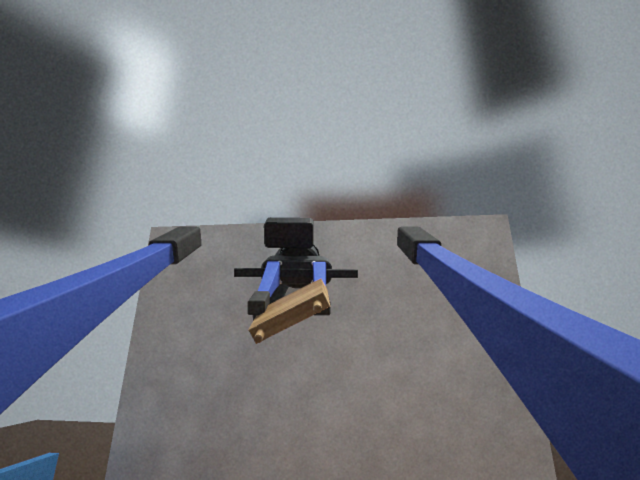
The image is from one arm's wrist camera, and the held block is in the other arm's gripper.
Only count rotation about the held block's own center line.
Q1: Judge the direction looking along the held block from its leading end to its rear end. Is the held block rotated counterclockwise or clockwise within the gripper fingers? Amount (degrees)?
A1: counterclockwise, 28.0 degrees
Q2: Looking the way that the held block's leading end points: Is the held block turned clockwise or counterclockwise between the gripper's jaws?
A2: clockwise
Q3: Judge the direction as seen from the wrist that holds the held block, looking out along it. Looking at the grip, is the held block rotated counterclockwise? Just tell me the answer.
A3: no
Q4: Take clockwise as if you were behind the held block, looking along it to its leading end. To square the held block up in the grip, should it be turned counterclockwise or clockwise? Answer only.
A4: counterclockwise
